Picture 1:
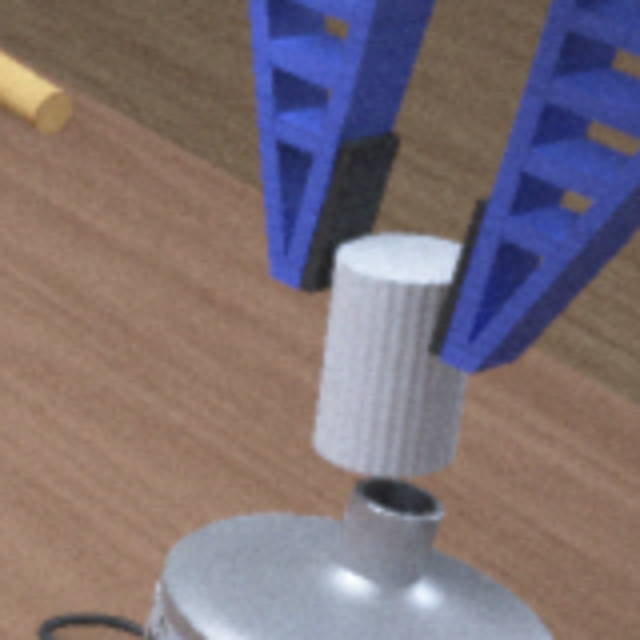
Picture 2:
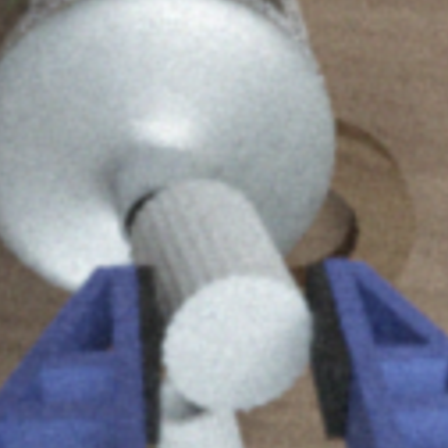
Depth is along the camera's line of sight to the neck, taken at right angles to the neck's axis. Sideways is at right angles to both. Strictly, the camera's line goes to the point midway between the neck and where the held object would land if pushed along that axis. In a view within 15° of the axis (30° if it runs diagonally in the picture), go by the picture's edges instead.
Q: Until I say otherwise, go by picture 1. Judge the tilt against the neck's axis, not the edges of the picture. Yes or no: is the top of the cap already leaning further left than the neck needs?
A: yes

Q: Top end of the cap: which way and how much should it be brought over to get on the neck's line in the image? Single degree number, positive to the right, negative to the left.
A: 9°

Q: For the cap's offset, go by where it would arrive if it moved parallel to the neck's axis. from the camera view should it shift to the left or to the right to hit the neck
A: to the right

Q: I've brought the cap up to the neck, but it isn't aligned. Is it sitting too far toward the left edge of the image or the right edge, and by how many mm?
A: The left edge, 3.6 mm

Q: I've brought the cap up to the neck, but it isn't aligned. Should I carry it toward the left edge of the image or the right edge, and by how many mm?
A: The right edge, 3.6 mm

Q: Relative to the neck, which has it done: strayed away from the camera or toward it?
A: away

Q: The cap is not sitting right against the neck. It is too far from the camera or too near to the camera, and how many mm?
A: Too far from the camera, by 1.8 mm.

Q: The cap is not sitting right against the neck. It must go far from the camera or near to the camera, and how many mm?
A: Near to the camera, by 1.8 mm.
